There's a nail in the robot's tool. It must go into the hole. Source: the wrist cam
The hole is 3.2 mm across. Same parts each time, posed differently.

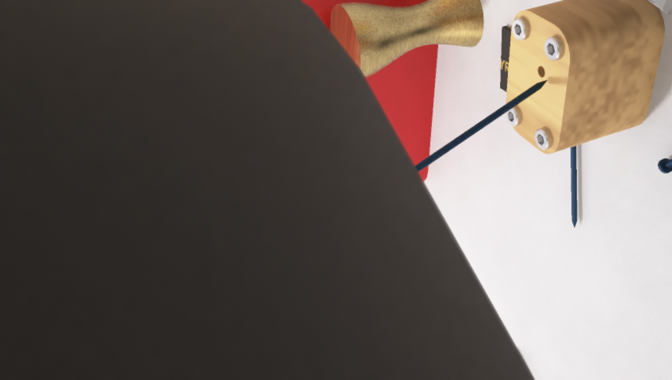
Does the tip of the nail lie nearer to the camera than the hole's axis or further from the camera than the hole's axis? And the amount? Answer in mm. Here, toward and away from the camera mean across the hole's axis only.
Nearer, 1.7 mm
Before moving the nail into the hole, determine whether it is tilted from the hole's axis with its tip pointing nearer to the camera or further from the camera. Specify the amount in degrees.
Nearer, 4 degrees
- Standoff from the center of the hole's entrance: 0.2 mm

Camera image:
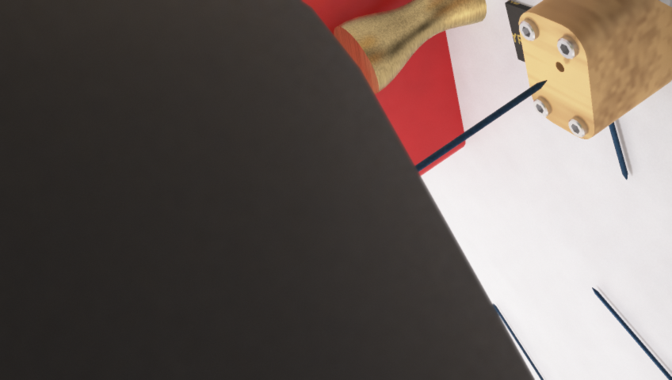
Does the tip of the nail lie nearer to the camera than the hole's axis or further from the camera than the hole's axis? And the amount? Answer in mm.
Nearer, 0.7 mm
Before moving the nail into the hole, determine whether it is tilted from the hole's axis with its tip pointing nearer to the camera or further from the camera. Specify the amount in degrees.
0 degrees
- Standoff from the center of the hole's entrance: 5.7 mm

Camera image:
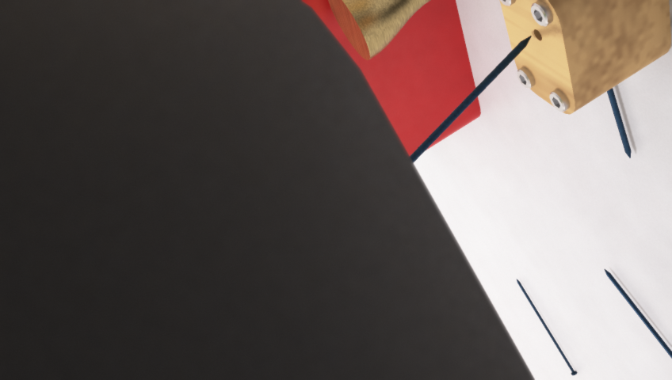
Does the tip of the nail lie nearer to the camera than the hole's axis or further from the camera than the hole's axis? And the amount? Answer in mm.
Further, 2.6 mm
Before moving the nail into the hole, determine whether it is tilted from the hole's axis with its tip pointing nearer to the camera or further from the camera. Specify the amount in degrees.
Nearer, 5 degrees
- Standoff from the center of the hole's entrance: 0.4 mm

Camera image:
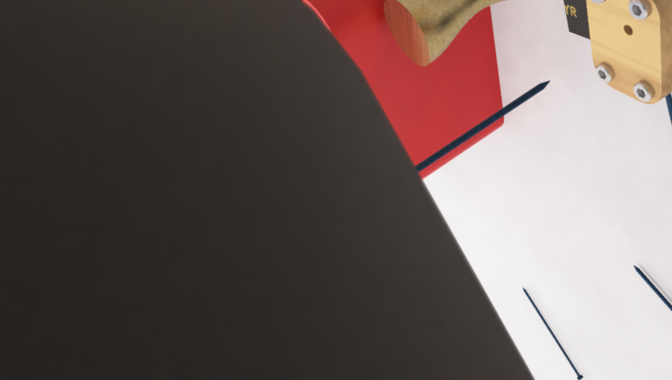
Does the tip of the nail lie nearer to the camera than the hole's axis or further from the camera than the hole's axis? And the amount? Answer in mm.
Further, 1.3 mm
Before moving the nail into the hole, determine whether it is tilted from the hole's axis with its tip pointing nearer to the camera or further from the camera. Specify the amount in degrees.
Nearer, 1 degree
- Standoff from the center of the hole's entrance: 26.0 mm

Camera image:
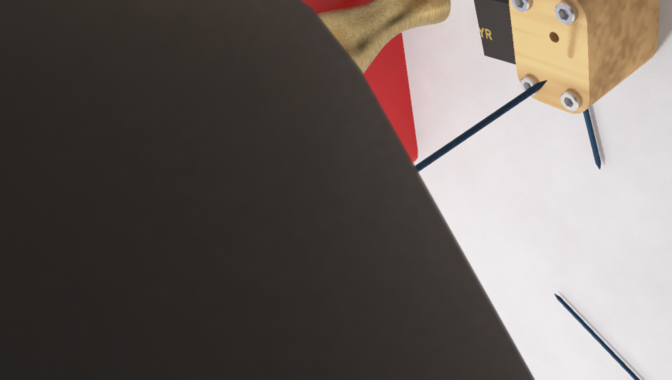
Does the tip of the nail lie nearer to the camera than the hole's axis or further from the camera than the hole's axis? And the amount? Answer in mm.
Further, 3.2 mm
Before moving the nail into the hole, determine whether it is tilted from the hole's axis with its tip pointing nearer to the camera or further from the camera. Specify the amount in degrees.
Nearer, 9 degrees
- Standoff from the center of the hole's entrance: 7.6 mm

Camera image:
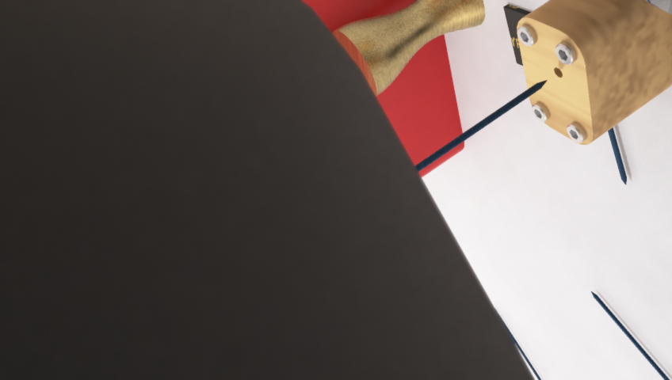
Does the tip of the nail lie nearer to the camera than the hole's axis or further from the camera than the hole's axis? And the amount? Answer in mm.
0.0 mm
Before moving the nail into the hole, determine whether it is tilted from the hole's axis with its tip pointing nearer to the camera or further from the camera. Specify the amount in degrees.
0 degrees
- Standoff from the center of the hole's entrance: 3.9 mm

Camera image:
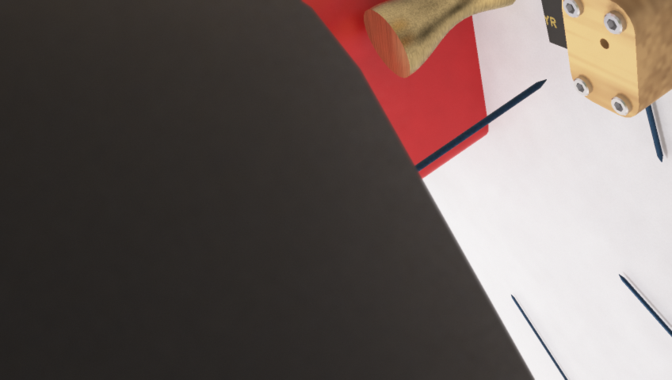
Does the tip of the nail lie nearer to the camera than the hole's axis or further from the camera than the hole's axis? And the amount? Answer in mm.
Further, 2.7 mm
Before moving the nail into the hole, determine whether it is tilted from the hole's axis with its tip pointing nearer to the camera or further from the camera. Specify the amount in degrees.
0 degrees
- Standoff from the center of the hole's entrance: 17.9 mm

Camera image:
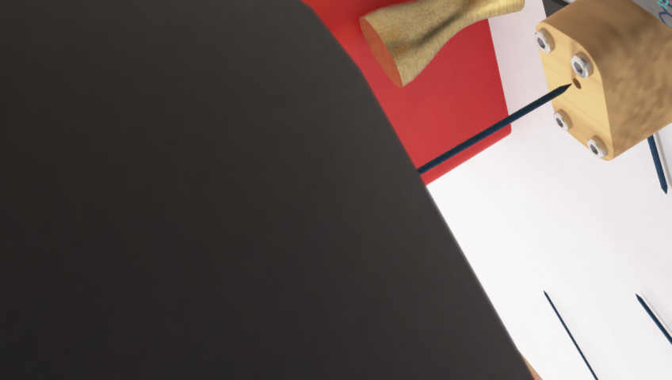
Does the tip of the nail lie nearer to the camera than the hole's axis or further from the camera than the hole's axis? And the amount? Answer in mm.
Further, 1.8 mm
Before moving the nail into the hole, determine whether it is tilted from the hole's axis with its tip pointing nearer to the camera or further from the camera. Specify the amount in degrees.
Nearer, 6 degrees
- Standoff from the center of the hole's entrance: 0.4 mm
